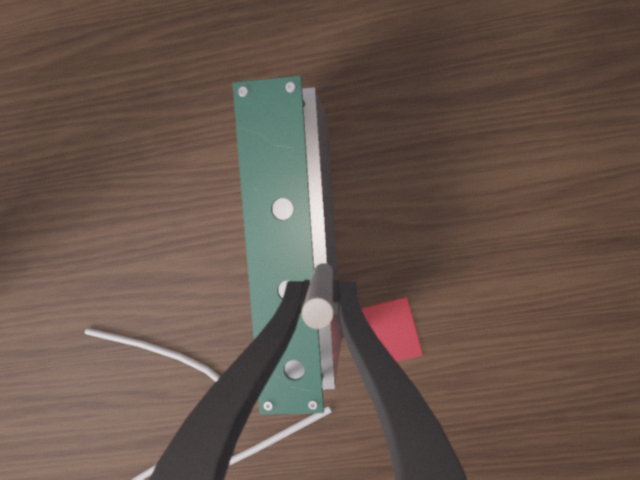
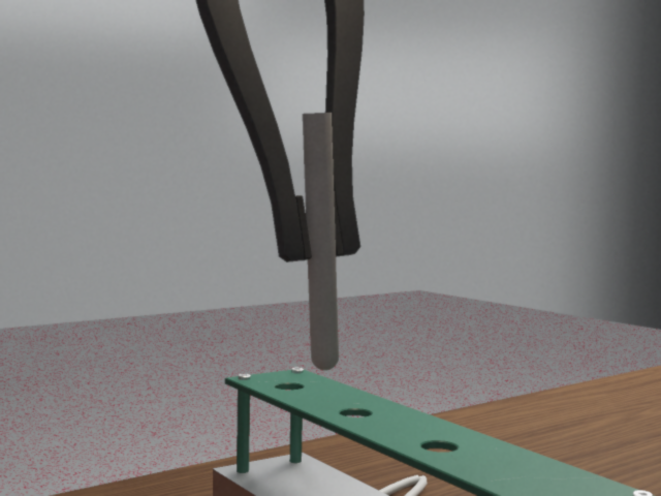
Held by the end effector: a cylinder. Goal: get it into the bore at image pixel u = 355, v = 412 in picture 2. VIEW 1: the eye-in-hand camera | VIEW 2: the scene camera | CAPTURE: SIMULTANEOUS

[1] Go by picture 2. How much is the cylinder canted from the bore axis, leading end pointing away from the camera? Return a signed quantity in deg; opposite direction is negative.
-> 2

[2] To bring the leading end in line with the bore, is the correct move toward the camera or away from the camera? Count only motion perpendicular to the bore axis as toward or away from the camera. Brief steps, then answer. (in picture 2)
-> Picture 2: leading end at (325, 369), bore at (355, 412)
Picture 1: leading end at (323, 270), bore at (288, 291)
Let g be the gap along the axis, d the offset away from picture 2's camera, and s the offset to the right in picture 2
s ≈ -10.0 mm
In picture 2 it looks 12.8 mm out along the axis: 0.97 g + 0.26 d = 12.8
In picture 1 it looks -17.7 mm out along the axis: 0.27 g + 0.95 d + 0.13 s = -17.7
Solving: g = 19.3 mm, d = -22.7 mm
So: Away

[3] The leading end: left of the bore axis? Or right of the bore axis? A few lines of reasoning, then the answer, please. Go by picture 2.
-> Leading end at (325, 369), bore at (355, 412)
Gap along the axis ≈ 19.4 mm
Pushed straight in, it lands at (324, 431)
Its miss has a component of 30.9 px left
Scale that way ≈ 3.09 px/mm
Offset = 30.9 / 3.09 = 10.0 mm
So: Left

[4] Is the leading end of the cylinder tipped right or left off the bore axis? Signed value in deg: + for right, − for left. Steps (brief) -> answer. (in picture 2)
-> Leading end at (325, 369)
50 mm back along its center line: (319, 208)
If it were straight, that would be at (328, 208)
The difference has a component of 8.8 px left
At about 3.29 px/mm, that's 8.8 / 3.29 = 2.7 mm
Its rear end leans asin(2.7 / 50) = 3° that way, so its leading end points right
So: 3
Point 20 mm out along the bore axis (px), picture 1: (281, 299)
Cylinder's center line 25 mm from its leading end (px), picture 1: (322, 280)
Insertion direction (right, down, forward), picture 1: [0.10, -0.09, 0.99]
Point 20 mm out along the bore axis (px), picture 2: (356, 354)
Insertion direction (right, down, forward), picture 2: [-0.02, 1.00, 0.08]
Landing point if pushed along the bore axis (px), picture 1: (326, 264)
